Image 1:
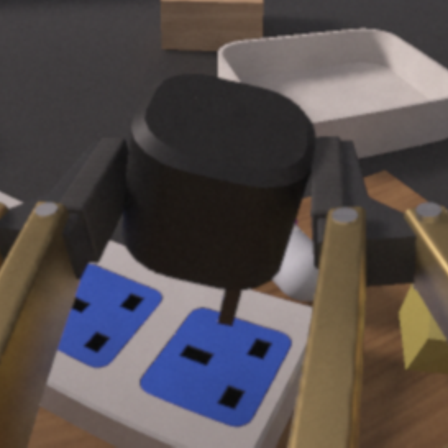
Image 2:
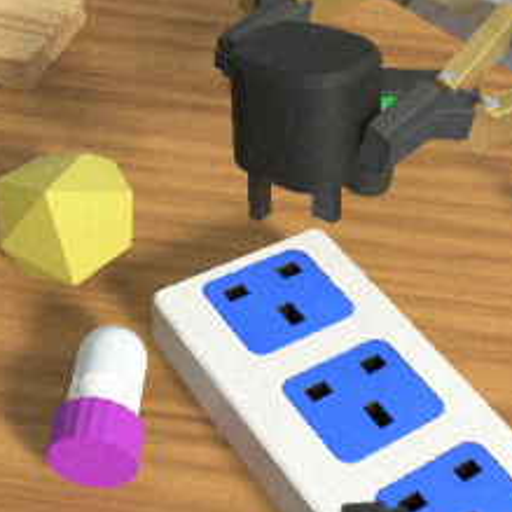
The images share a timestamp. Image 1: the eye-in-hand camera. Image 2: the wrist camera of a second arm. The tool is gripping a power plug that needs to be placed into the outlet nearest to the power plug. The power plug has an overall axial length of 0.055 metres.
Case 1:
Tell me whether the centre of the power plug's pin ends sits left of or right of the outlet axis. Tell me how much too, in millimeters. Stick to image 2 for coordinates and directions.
Right, 4.6 mm

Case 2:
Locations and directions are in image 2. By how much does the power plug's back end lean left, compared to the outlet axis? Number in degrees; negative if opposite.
+7

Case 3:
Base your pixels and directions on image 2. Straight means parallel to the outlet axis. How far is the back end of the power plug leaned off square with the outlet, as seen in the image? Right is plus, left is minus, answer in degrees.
-7°

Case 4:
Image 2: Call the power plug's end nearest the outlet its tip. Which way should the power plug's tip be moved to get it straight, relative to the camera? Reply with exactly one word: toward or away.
away

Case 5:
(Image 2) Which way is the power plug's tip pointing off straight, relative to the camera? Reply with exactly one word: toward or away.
toward

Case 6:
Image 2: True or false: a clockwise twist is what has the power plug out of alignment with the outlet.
False

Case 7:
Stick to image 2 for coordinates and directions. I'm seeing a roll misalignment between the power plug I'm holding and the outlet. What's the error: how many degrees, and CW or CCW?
18° CCW

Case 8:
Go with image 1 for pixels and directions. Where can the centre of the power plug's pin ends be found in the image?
(196, 279)

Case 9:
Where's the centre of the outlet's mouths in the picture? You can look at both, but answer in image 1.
(218, 362)

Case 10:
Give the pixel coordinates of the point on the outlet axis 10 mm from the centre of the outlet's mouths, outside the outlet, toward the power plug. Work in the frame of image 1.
(216, 343)

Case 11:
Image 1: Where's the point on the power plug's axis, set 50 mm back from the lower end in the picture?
(225, 135)

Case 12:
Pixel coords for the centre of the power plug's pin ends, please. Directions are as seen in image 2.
(306, 210)

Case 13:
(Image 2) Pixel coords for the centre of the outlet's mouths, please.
(278, 298)

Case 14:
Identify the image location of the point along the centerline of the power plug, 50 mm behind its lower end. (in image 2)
(305, 62)

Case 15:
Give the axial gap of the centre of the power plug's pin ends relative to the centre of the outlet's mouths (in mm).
40.9 mm

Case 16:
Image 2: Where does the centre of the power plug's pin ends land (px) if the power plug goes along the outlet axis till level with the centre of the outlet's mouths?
(292, 299)

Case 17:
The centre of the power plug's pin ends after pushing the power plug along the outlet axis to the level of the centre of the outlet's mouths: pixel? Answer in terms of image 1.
(205, 368)
